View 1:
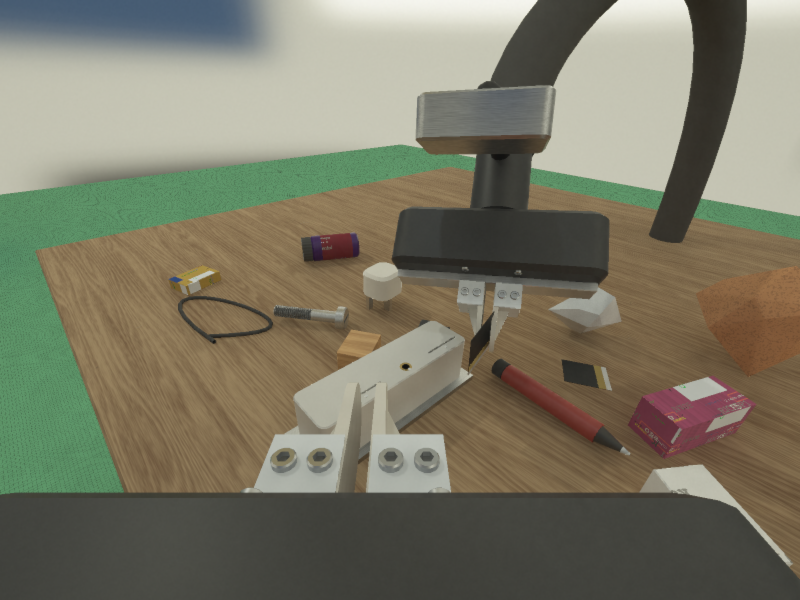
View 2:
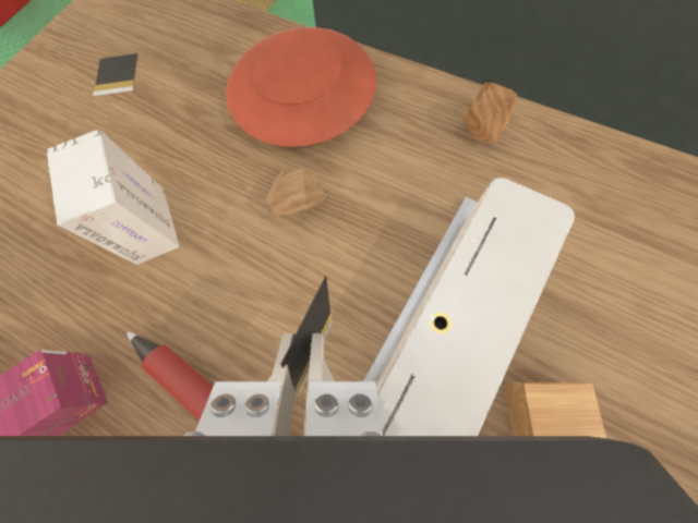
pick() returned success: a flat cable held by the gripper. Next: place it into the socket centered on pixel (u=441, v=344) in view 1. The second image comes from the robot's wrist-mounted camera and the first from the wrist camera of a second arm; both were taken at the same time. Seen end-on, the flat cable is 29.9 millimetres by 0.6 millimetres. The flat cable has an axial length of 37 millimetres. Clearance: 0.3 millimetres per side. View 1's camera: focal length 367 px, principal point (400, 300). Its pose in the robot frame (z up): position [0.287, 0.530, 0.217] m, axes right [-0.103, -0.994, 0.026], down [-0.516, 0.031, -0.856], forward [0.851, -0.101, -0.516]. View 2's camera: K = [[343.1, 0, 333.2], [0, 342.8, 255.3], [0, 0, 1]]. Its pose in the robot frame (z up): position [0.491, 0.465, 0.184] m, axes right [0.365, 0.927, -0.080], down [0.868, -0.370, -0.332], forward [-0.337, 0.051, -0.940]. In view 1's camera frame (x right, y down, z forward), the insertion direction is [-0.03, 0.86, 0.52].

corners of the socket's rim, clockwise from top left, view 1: (427, 352), (454, 336), (455, 337), (428, 353)
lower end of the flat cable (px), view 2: (315, 357)
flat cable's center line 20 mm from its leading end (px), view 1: (481, 342)
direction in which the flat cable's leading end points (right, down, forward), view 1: [0.08, 0.71, 0.70]
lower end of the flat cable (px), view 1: (478, 360)

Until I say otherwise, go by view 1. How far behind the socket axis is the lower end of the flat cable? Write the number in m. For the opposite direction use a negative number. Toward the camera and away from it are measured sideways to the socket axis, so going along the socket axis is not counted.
-0.0207
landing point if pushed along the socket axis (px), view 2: (318, 358)

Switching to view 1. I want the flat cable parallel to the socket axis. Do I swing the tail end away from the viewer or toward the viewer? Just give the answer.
away

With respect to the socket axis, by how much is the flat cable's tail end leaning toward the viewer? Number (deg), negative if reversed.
+15

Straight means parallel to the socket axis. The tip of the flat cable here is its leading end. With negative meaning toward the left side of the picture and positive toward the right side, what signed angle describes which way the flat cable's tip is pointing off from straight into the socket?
+3°

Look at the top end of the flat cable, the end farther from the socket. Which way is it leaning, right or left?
Left
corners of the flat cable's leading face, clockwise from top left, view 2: (330, 324), (331, 324), (299, 394), (298, 393)
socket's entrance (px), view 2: (394, 411)
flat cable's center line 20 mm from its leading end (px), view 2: (310, 338)
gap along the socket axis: 0.0074 m

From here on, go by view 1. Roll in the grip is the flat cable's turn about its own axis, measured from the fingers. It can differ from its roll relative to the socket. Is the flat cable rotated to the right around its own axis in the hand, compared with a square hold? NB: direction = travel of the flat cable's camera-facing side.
no
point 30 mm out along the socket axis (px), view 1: (445, 312)

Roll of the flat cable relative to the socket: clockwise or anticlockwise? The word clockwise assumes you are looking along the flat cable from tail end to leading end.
anticlockwise
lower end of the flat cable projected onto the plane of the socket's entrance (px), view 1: (477, 368)
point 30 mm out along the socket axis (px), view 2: (403, 421)
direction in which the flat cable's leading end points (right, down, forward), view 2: [0.04, 0.56, 0.83]

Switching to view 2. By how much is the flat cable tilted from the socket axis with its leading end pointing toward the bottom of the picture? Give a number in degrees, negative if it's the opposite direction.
+15

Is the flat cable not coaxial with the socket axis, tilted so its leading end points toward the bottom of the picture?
yes

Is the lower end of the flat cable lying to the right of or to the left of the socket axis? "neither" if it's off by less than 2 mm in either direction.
left

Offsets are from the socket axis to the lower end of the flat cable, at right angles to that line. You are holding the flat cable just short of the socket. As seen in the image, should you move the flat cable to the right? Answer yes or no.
Yes
